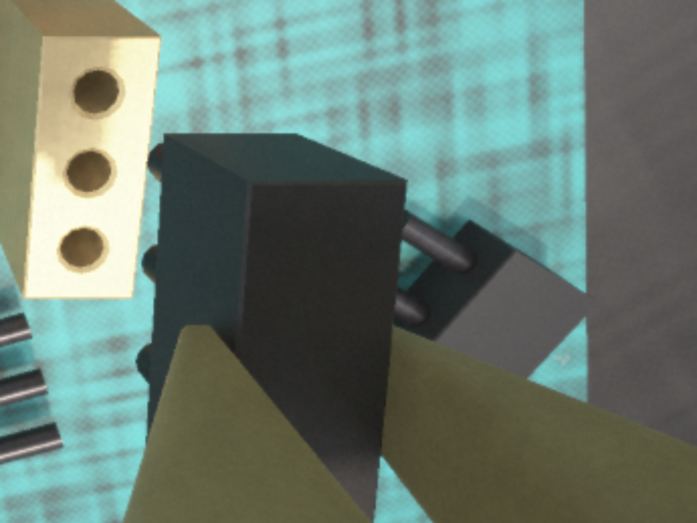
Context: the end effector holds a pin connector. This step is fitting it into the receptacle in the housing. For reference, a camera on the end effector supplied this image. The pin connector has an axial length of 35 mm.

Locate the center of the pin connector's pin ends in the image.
[161, 262]
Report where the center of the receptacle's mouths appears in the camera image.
[90, 173]
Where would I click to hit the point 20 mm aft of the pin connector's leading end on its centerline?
[235, 329]
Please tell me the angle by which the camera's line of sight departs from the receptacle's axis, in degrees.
27
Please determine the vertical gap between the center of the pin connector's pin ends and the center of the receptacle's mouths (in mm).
29.9
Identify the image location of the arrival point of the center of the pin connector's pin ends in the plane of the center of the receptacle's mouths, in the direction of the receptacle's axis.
[92, 166]
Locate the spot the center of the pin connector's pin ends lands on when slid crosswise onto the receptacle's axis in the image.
[159, 271]
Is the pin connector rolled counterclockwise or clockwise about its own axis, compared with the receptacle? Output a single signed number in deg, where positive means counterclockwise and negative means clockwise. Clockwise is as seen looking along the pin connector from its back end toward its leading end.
0
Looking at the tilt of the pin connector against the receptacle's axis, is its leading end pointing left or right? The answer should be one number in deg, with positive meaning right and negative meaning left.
-1
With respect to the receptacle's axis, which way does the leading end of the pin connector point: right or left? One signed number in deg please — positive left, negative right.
1
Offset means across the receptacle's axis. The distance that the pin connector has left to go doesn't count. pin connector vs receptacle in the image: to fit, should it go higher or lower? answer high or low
low
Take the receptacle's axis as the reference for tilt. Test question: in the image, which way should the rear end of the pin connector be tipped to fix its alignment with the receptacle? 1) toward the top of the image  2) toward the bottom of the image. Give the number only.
2
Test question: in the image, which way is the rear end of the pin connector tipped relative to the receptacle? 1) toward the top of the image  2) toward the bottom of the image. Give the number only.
1
